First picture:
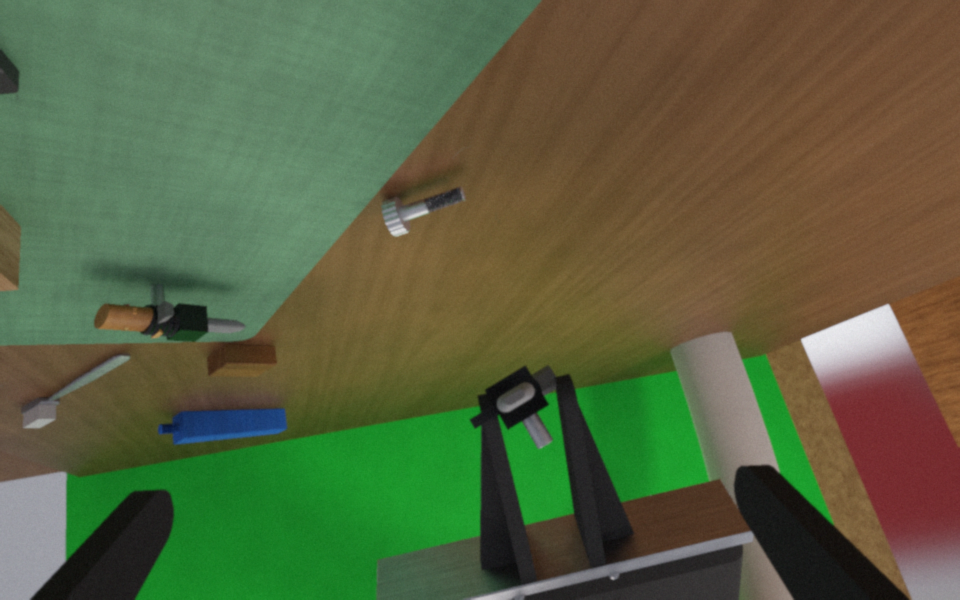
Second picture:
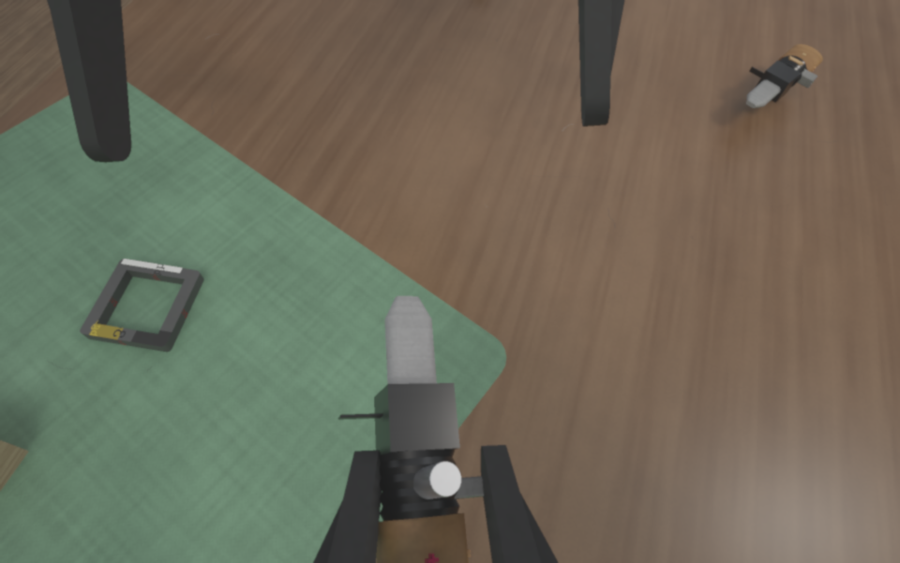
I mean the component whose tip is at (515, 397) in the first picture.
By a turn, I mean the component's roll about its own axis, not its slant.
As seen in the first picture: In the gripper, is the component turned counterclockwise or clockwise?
counterclockwise
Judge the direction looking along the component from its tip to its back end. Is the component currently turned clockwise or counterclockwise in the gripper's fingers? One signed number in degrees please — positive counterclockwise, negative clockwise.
17.5
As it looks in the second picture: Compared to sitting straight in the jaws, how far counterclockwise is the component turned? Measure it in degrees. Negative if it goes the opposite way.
-17.5
